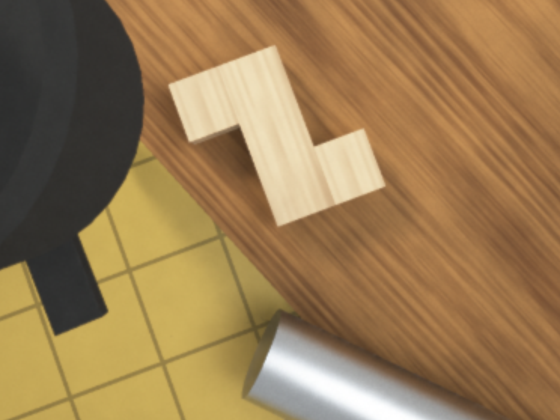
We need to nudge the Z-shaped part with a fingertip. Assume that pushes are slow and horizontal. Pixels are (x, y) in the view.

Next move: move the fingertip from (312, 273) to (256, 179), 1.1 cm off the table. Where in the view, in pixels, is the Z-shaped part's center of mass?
(275, 136)

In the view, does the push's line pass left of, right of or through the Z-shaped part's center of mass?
Left of it

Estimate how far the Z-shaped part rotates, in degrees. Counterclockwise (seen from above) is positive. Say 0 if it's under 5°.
-15
